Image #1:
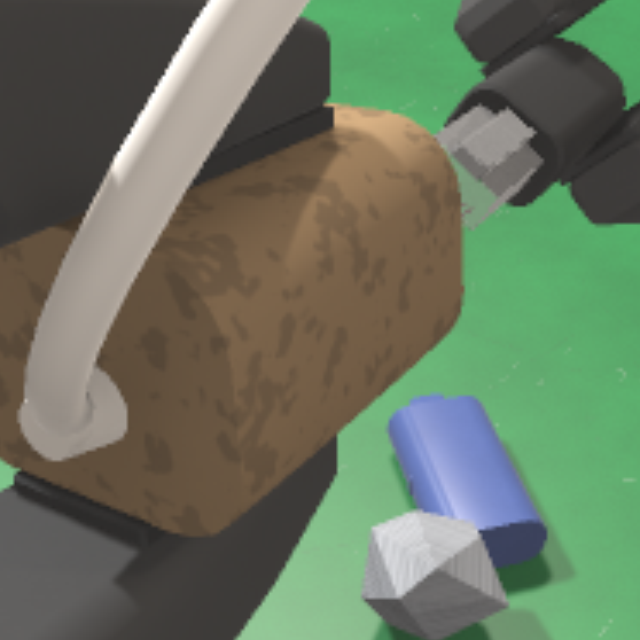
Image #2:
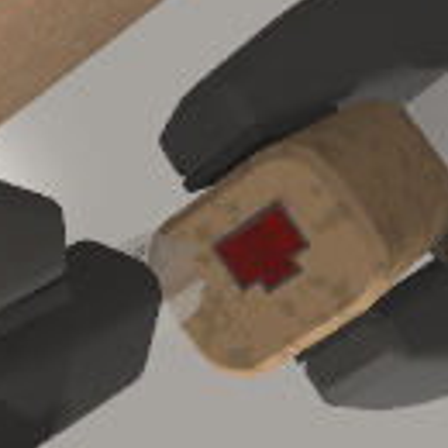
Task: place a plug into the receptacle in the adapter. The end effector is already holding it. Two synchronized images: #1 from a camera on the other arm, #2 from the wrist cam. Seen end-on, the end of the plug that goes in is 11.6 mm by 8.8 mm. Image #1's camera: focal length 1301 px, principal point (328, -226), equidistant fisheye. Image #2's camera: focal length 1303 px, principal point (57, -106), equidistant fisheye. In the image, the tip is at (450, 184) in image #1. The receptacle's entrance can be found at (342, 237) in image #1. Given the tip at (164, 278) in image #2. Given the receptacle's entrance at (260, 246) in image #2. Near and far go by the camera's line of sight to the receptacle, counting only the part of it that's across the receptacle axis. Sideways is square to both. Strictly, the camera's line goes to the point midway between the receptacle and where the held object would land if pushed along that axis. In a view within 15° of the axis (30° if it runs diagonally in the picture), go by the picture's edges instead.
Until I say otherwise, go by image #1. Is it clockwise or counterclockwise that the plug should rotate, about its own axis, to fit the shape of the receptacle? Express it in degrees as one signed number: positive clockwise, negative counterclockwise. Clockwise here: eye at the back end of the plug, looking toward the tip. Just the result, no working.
37
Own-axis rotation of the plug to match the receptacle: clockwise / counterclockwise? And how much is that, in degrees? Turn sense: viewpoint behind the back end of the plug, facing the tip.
Clockwise, 37°
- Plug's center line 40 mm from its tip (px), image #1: (568, 94)
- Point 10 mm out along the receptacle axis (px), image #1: (387, 206)
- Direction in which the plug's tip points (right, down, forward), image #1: [-0.53, 0.07, -0.85]
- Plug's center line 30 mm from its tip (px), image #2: (36, 351)
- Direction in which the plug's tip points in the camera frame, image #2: [0.53, -0.02, 0.85]
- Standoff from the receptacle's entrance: 26.1 mm
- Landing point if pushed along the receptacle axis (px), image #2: (247, 229)
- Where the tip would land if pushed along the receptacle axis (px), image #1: (343, 262)
